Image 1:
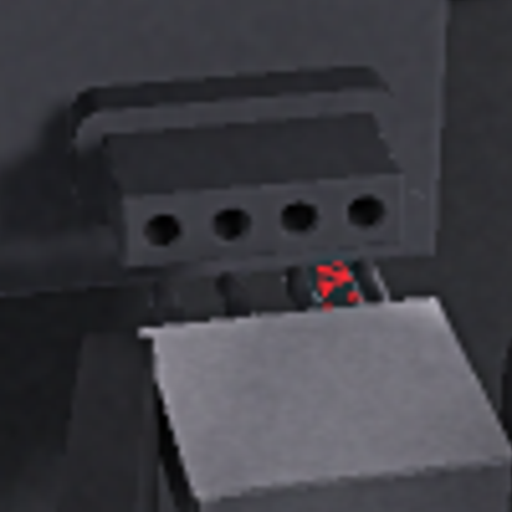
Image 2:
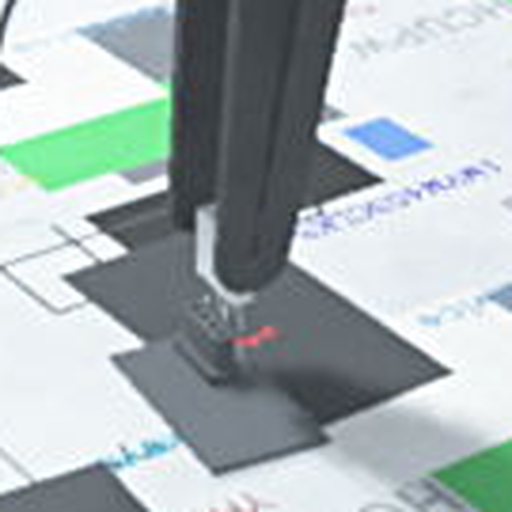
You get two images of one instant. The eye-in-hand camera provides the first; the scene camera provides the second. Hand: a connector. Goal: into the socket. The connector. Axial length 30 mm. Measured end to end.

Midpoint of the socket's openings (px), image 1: (264, 223)
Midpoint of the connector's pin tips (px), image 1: (261, 280)
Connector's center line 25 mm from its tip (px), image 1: (337, 469)
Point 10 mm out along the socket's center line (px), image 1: (290, 292)
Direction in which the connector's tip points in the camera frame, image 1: [-0.20, -0.56, 0.80]
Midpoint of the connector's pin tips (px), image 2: (223, 315)
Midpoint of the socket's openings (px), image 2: (208, 320)
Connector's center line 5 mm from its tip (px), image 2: (224, 300)
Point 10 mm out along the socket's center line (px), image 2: (209, 289)
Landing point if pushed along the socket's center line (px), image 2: (223, 316)
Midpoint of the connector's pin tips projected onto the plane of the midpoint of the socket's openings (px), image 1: (261, 278)

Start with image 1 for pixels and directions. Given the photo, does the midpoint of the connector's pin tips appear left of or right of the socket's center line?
Left

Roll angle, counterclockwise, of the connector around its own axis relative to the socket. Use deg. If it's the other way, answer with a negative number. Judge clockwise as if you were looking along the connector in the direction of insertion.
0

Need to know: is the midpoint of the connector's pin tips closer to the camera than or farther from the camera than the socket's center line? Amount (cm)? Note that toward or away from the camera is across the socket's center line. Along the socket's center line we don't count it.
Farther, 0.4 cm

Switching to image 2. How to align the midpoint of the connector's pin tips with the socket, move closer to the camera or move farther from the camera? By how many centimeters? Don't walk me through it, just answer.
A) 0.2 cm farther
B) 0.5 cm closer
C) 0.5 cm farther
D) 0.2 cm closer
D

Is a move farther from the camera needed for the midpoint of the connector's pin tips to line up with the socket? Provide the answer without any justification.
No

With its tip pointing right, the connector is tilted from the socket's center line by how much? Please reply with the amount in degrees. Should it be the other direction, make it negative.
0
